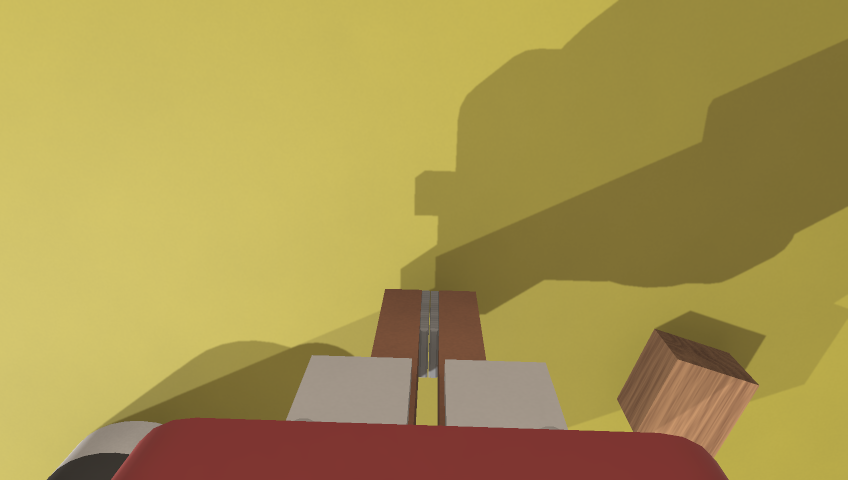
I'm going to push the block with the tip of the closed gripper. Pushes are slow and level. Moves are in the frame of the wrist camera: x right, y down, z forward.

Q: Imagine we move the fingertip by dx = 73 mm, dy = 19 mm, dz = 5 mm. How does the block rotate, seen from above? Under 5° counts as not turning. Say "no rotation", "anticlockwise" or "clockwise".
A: clockwise
